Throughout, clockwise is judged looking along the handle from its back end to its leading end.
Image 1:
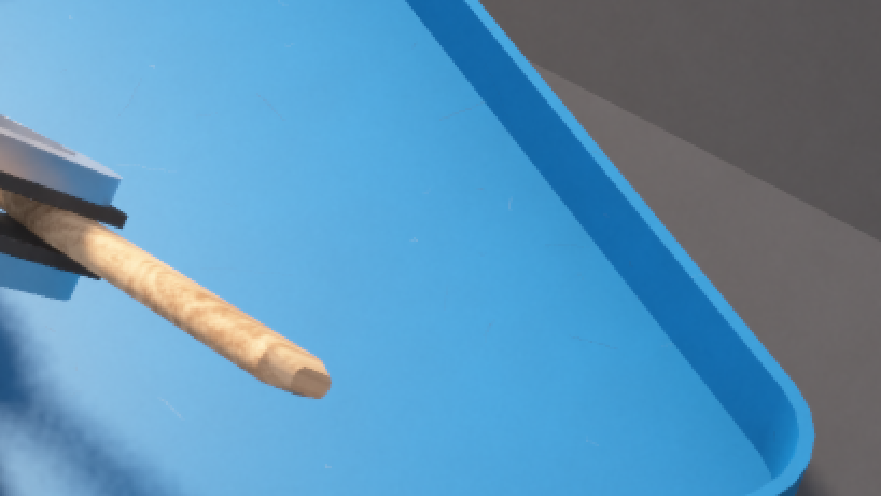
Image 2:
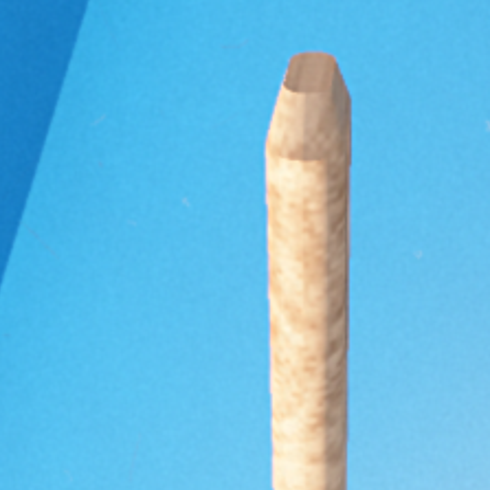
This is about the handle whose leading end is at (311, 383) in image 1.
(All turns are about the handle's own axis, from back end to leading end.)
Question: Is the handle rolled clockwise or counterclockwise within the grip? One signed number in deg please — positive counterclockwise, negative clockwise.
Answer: +5
